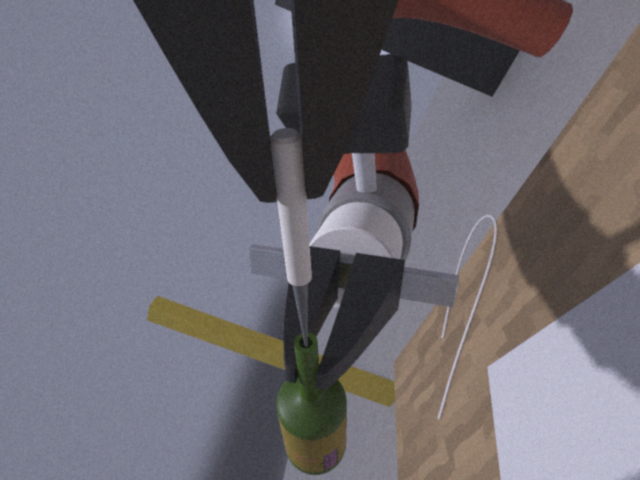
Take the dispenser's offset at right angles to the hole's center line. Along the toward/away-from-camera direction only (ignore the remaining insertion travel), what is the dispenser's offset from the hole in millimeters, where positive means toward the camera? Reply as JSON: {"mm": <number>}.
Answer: {"mm": 2.7}

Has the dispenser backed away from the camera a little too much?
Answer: No

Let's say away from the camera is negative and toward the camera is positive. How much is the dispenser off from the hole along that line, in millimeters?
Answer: +2.7 mm
